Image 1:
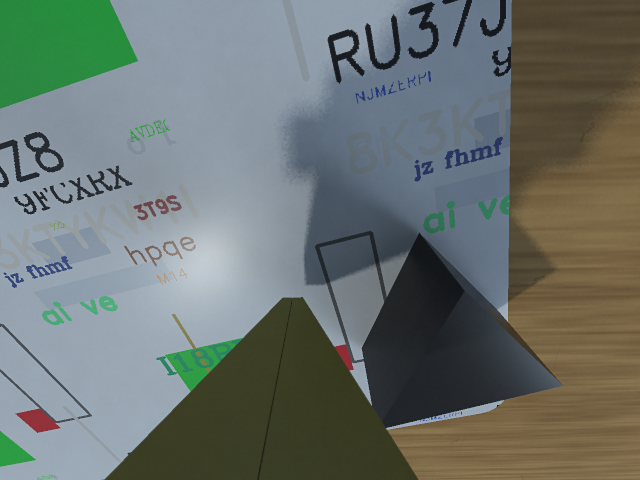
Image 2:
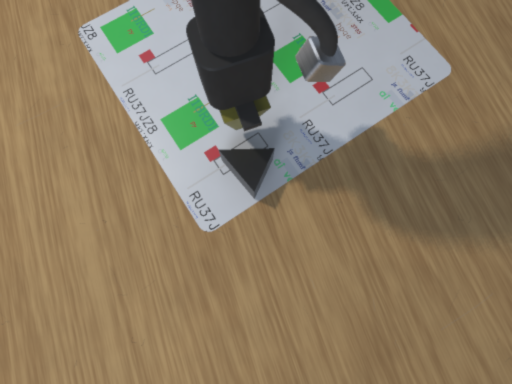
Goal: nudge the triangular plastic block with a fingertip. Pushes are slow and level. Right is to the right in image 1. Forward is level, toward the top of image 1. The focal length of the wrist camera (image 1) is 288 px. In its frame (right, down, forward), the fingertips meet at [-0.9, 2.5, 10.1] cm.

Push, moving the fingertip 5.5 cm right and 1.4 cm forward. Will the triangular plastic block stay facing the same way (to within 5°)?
No.

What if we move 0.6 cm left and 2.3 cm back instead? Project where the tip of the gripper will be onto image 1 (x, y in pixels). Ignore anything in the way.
[280, 358]

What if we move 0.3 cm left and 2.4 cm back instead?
[288, 360]
